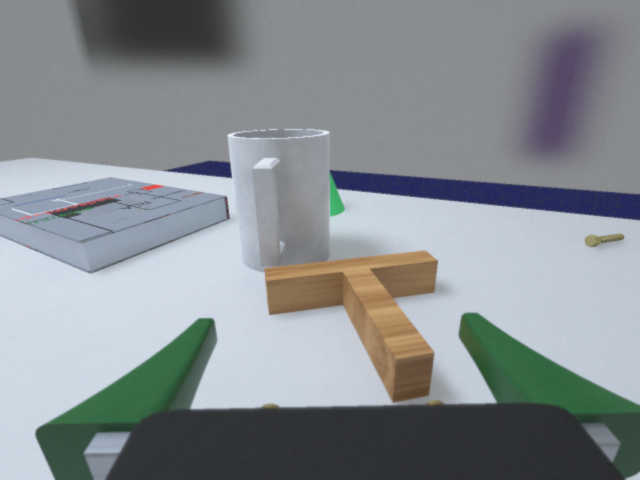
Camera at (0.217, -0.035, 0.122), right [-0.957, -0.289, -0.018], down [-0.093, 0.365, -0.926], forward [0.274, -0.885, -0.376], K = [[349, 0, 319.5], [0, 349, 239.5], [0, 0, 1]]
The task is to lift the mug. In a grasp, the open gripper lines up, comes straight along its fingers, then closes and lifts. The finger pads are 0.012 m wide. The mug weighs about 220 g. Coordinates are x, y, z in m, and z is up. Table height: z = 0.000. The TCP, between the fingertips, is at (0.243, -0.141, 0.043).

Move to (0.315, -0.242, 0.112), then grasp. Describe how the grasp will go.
The fingers miss it, and close on air.

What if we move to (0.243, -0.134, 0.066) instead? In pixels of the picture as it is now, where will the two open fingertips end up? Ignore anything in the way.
(196, 285) and (470, 279)

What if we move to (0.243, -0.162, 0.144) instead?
(212, 25) and (497, 20)

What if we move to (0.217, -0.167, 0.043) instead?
(305, 302) and (521, 298)

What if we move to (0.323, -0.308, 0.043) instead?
(242, 199) and (348, 197)
